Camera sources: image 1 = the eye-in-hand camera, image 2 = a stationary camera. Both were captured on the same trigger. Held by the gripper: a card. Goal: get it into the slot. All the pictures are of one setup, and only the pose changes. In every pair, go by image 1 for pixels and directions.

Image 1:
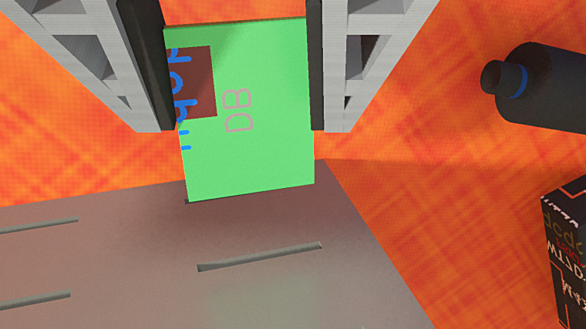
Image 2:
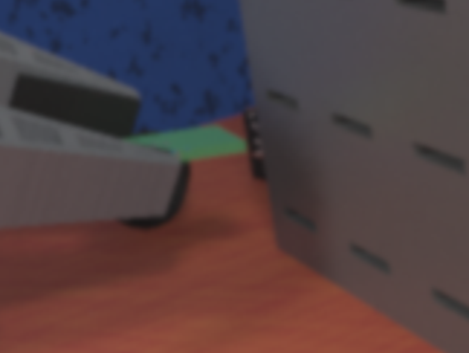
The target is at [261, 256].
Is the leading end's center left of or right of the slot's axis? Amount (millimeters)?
0.6 mm left
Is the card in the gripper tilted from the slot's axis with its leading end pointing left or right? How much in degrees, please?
1° left
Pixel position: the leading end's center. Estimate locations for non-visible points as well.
[252, 190]
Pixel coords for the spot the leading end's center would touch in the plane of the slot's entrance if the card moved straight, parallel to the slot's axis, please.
[256, 238]
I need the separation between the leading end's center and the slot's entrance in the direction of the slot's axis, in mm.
11.5

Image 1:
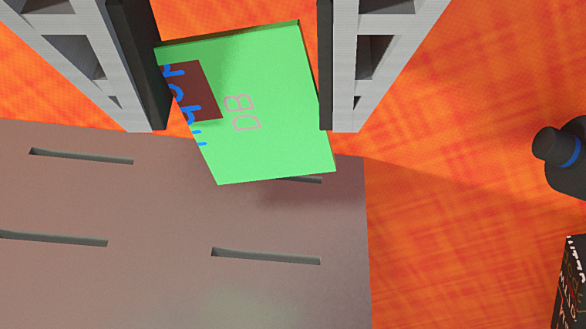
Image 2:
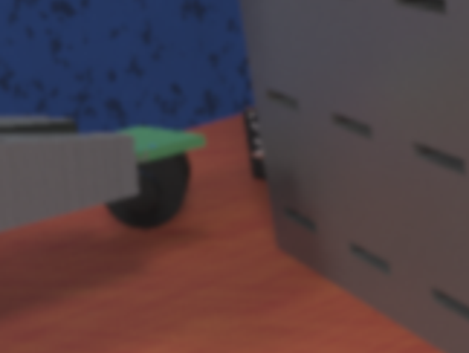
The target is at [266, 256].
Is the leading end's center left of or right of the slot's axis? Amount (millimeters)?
0.2 mm right
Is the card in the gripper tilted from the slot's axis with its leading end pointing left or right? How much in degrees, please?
19° right
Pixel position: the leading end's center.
[276, 175]
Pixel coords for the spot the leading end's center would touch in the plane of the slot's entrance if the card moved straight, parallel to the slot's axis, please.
[269, 243]
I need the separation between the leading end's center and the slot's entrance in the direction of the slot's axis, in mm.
23.2

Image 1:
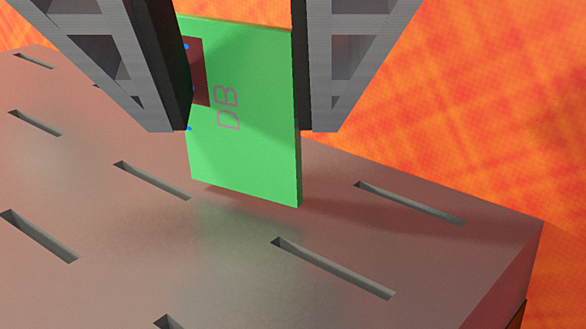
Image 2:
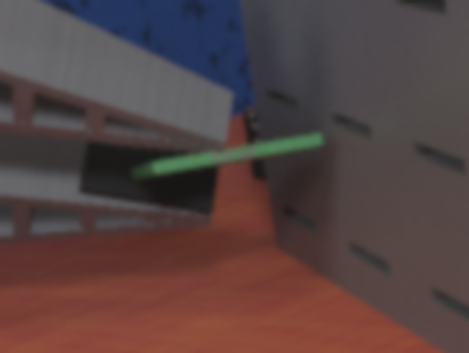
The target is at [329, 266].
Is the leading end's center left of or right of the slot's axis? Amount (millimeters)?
14.0 mm left
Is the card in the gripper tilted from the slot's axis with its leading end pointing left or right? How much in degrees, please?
0°
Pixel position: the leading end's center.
[245, 191]
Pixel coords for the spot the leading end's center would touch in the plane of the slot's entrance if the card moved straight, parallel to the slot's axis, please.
[246, 203]
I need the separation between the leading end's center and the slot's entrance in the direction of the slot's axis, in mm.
2.8

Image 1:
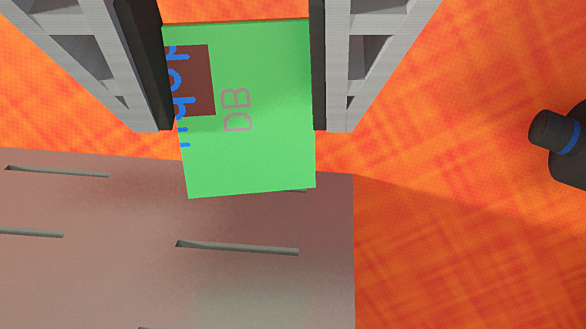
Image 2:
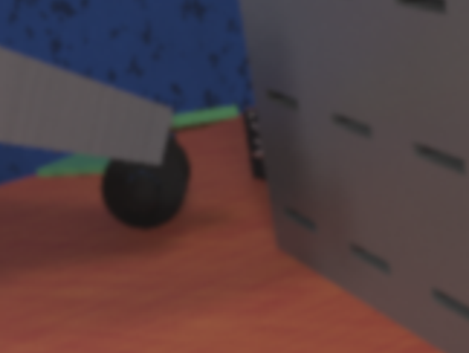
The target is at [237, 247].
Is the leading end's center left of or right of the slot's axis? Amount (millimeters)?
3.1 mm right
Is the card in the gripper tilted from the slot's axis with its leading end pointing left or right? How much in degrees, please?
4° right
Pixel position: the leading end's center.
[252, 191]
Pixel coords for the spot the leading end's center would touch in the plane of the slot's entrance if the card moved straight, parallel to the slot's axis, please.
[252, 243]
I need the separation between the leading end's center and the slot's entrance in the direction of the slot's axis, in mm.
12.4
